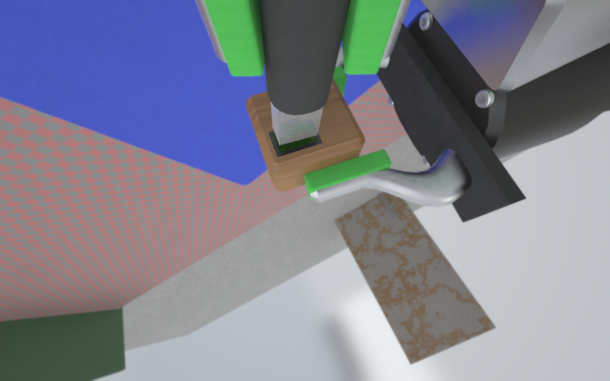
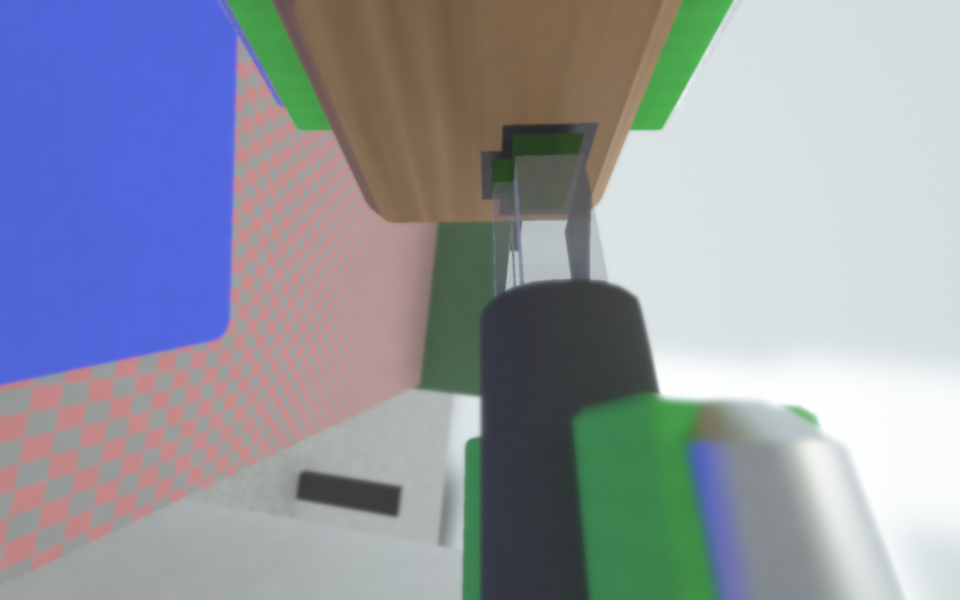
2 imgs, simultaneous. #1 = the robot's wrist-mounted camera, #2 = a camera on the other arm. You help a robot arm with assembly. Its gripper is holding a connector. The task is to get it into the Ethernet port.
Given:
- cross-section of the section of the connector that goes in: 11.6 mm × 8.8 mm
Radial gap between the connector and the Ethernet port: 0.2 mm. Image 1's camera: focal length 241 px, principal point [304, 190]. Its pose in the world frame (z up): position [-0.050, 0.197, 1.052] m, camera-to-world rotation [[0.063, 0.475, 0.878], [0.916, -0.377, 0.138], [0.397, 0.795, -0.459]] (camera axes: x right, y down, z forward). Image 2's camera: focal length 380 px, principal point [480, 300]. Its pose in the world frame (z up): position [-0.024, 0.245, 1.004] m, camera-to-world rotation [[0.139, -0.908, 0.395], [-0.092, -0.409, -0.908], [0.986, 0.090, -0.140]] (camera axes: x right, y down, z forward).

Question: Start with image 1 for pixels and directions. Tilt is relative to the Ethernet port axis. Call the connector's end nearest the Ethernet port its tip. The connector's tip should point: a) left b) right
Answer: b
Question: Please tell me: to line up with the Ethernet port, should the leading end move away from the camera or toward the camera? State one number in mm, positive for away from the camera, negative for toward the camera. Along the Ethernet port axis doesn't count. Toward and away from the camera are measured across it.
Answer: -0.1
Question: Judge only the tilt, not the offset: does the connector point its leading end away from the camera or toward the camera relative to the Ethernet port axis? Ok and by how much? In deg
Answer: 1.3° toward
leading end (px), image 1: [294, 131]
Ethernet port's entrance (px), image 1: [295, 137]
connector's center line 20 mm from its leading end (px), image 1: [298, 75]
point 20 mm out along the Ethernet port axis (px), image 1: [291, 88]
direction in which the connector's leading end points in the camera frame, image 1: [-0.08, 0.39, 0.92]
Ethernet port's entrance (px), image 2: [541, 176]
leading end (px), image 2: [542, 196]
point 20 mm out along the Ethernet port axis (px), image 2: [555, 343]
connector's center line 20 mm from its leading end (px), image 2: [561, 370]
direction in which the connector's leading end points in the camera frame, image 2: [0.00, -0.87, 0.49]
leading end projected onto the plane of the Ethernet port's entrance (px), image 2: [540, 175]
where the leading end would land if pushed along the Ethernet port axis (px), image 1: [295, 137]
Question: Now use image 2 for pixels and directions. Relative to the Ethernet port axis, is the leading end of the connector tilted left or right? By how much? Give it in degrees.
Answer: 1.1° left
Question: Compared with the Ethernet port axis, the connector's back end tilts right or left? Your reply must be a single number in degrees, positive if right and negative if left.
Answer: 1.1
